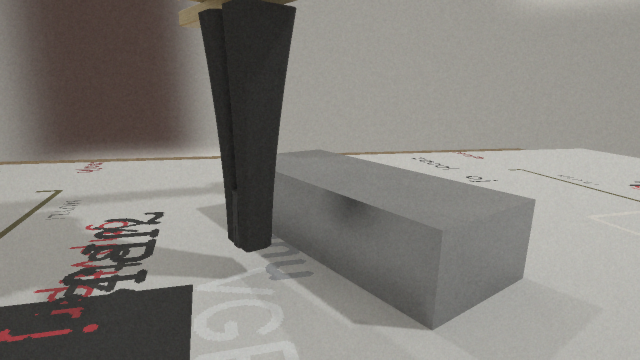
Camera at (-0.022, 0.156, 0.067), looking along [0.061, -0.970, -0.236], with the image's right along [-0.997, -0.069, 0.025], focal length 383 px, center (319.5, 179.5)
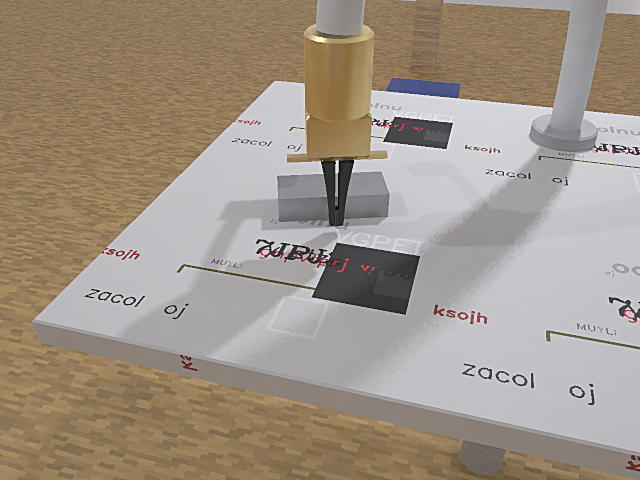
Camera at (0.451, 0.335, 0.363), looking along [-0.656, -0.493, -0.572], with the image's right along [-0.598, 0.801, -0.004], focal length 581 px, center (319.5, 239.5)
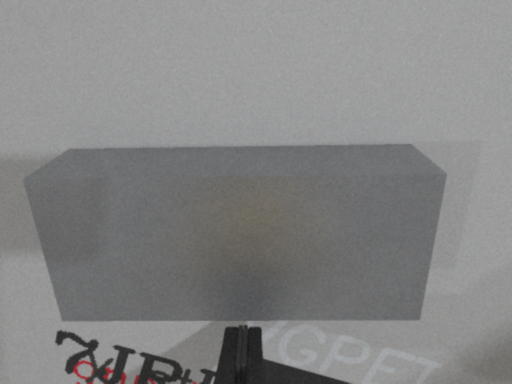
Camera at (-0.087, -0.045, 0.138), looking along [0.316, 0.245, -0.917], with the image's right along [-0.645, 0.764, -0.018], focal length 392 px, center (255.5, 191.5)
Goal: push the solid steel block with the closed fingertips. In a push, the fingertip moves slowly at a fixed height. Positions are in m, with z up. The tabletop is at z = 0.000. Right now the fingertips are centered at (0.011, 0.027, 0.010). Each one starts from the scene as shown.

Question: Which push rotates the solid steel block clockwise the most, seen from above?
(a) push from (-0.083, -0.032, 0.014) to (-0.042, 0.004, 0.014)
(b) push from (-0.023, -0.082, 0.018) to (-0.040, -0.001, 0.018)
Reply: (a)
